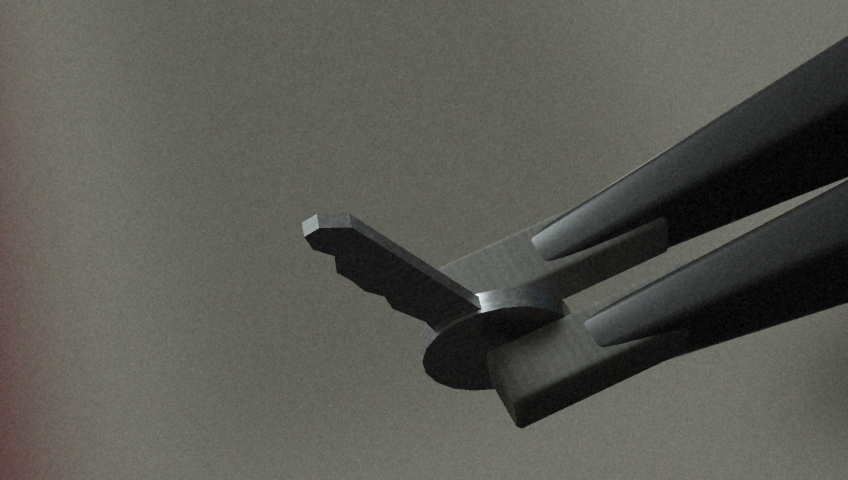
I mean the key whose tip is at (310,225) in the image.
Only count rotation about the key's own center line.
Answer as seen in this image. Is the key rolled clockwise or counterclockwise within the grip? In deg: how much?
clockwise, 13 degrees

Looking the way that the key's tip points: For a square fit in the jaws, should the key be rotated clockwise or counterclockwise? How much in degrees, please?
clockwise, 13 degrees

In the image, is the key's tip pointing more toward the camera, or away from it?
toward

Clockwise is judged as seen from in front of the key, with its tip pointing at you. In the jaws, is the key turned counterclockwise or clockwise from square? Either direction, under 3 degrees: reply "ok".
clockwise

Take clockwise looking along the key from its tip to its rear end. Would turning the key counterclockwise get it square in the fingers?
yes
